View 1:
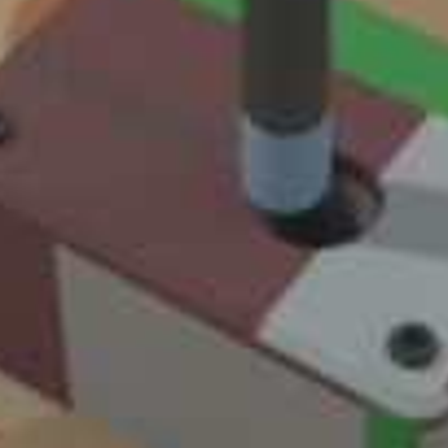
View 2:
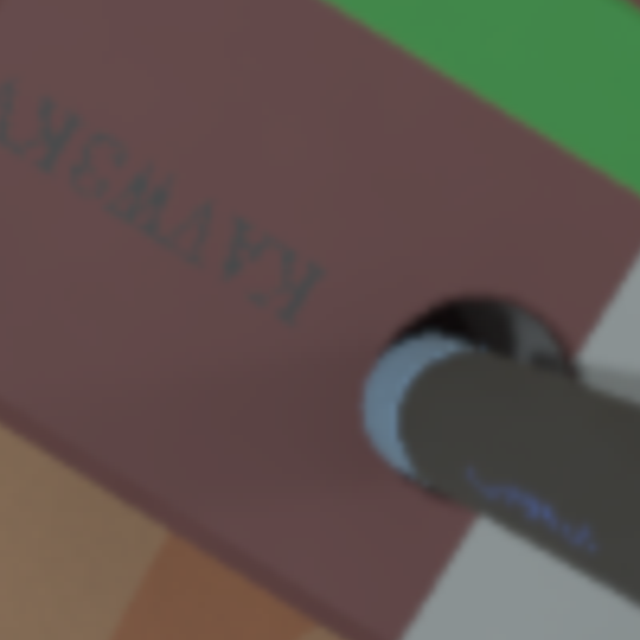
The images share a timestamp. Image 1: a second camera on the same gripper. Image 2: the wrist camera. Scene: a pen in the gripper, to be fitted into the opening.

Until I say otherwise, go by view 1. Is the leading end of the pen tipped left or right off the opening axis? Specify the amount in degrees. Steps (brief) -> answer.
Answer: Leading end at (285, 185)
20 mm back along its center line: (285, 36)
If it were straight, that would be at (285, 36)
The difference has a component of 0.0 px right
At about 11.88 px/mm, that's 0.0 / 11.88 = 0.0 mm
Its rear end leans asin(0.0 / 20) = 0° that way
Final answer: 0°
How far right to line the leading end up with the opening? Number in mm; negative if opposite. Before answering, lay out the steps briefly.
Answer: Leading end at (285, 185), opening at (319, 197)
Gap along the axis ≈ 1.7 mm
Pushed straight in, it lands at (285, 197)
Its miss has a component of 33.8 px left
Scale that way ≈ 11.04 px/mm
Offset = 33.8 / 11.04 = 3.1 mm
Final answer: +3.1
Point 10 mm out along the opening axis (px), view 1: (320, 126)
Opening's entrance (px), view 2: (479, 401)
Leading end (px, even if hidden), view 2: (430, 405)
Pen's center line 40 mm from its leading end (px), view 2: (598, 482)
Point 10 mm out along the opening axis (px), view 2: (517, 416)
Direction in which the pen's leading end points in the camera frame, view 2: [0.02, 0.03, 1.00]
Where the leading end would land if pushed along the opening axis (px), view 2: (424, 403)
